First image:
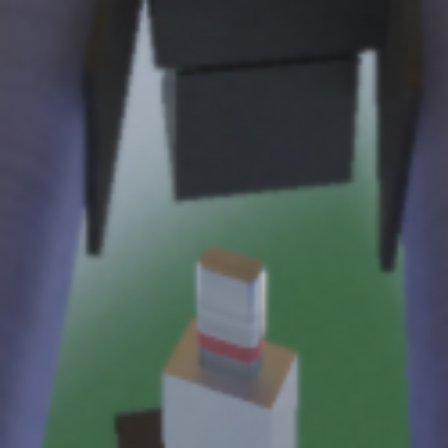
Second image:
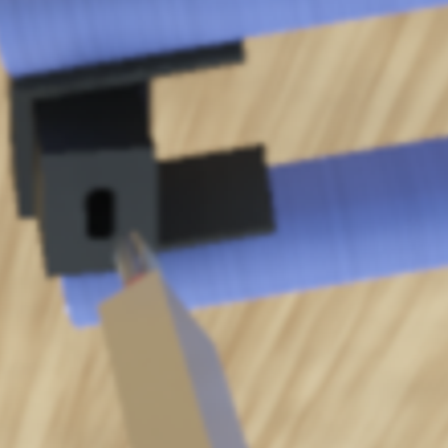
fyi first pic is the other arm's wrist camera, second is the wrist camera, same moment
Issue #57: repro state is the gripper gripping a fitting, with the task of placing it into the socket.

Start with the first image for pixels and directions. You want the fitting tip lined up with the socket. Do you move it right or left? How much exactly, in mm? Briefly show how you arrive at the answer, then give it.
Tip at (230, 264), socket at (254, 141)
Gap along the axis ≈ 9.5 mm
Pushed straight in, it lands at (233, 162)
Its miss has a component of 19.7 px left
Scale that way ≈ 14.24 px/mm
Offset = 19.7 / 14.24 = 1.4 mm
=> right, 1.4 mm
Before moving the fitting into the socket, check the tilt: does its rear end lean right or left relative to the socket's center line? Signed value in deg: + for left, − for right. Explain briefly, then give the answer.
Tip at (230, 264)
10 mm back along its center line: (230, 366)
If it were straight, that would be at (227, 364)
The difference has a component of 3.3 px right
At about 13.39 px/mm, that's 3.3 / 13.39 = 0.2 mm
Its rear end leans asin(0.2 / 10) = 1° that way, so its tip points left
=> -1
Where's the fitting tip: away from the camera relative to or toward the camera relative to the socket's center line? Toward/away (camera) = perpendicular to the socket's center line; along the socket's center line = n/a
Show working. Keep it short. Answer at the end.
The first image: tip at (230, 264), socket at (254, 141)
The second image: tip at (136, 255), socket at (100, 214)
Let g be the gap along the axis, d the offset away from the first image's camera, and s the offset to the right in the first image
s ≈ -1.4 mm
In the first image it looks 8.4 mm out along the axis: 0.74 g - 0.68 d - 0.01 s = 8.4
In the second image it looks 2.0 mm across the axis (right is positive): -1.0 d - 0.02 s = 2.0
Solving: g = 9.5 mm, d = -2.0 mm
=> toward
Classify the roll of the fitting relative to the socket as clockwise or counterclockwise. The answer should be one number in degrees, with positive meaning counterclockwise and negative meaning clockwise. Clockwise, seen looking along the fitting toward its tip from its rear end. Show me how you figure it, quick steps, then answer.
Across its tip, its midline runs from (200, 254) to (261, 274)
Matched to the socket, that would run from (197, 268) to (263, 259)
So it's rolled about 31° counterclockwise
=> 31
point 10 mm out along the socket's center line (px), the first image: (250, 247)
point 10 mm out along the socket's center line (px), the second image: (115, 277)
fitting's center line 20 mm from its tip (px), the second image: (181, 411)
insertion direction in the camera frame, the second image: [-0.24, -0.50, 0.83]
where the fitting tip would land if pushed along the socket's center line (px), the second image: (121, 195)
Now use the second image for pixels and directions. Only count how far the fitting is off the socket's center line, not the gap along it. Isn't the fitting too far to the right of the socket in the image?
Yes
